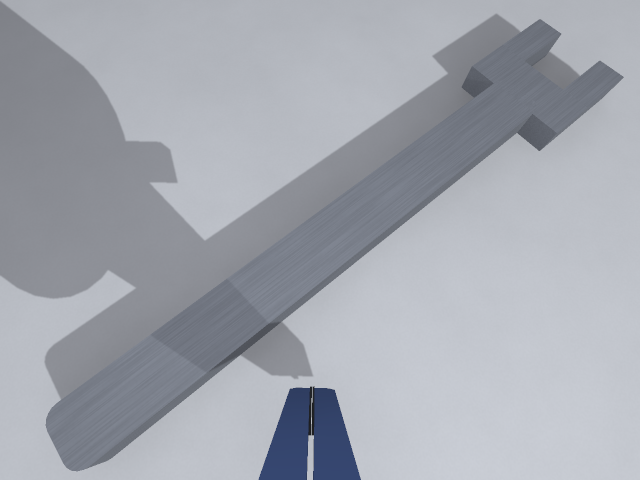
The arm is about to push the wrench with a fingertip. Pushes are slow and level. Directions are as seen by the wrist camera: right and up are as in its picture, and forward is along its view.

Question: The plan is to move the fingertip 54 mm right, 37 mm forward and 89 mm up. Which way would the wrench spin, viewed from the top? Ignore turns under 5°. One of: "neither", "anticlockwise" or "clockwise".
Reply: neither

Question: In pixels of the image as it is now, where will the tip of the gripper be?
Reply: [439, 150]
